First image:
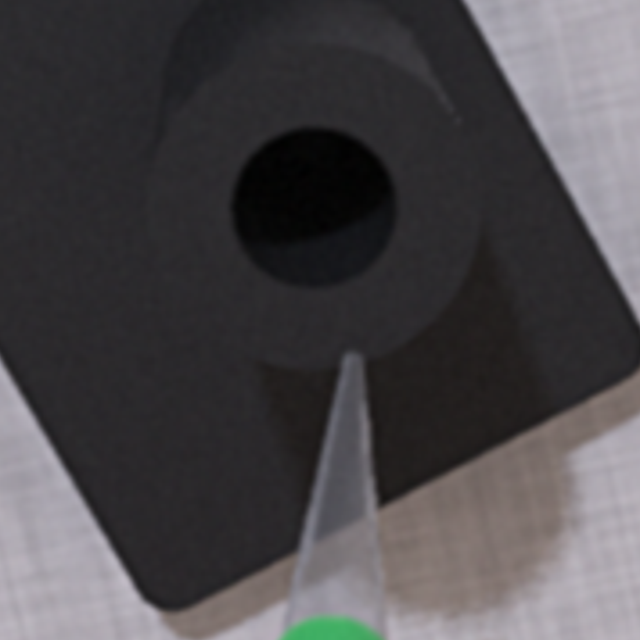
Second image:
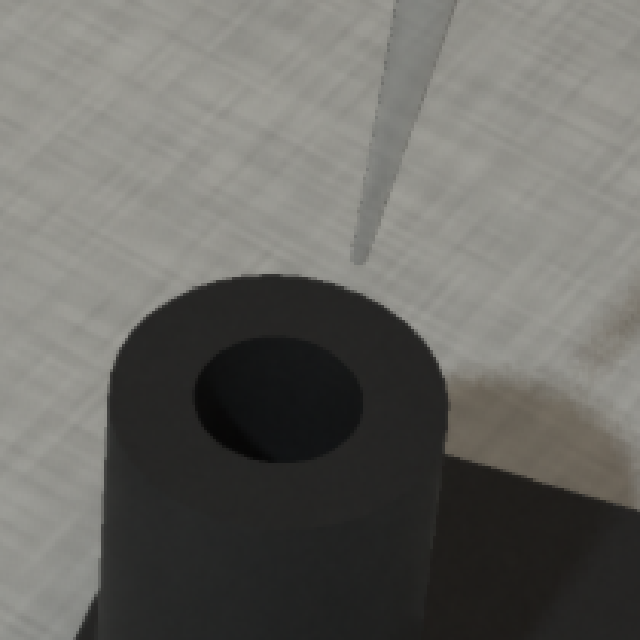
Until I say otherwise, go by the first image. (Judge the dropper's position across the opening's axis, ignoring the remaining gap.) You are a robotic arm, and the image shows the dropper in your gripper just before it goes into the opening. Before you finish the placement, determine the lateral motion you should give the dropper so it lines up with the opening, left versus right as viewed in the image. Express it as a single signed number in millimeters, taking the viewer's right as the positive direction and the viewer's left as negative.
-0.9 mm

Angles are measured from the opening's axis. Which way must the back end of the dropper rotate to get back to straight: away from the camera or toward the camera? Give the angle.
Toward the camera, 3°

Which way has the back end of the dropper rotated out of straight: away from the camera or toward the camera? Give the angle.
Away from the camera, 3°

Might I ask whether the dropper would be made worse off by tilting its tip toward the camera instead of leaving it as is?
Yes

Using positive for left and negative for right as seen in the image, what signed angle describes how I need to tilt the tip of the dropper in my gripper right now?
5°

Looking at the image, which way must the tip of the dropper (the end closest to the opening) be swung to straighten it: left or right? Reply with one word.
left

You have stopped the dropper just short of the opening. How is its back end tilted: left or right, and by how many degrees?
Left, 5°

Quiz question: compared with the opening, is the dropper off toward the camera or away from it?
Away from it

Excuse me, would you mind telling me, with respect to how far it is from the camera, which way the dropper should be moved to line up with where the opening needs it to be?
Nearer the camera

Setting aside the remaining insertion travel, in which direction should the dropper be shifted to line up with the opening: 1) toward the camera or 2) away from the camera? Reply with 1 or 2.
1
